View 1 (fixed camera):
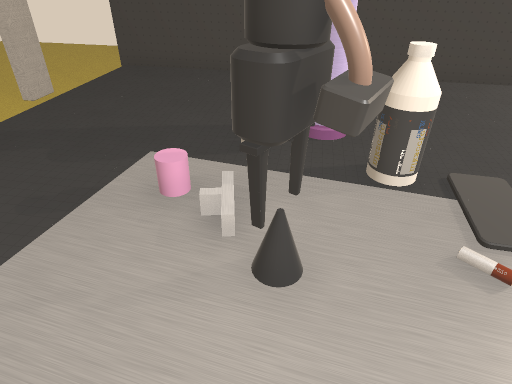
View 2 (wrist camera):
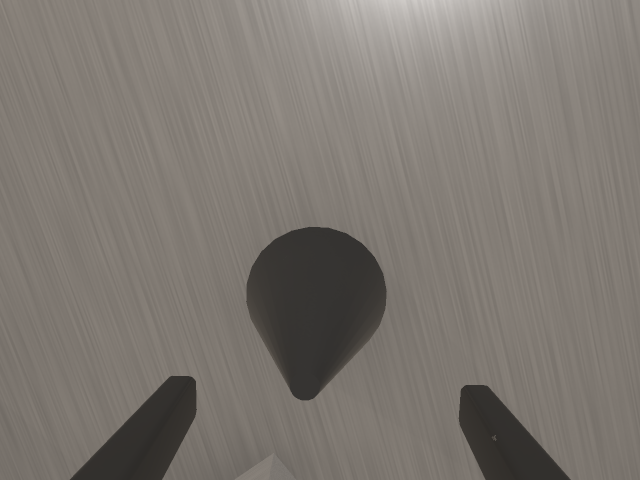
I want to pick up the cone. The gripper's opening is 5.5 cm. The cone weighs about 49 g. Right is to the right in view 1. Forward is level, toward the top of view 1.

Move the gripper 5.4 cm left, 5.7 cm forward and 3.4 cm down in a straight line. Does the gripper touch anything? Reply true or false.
false
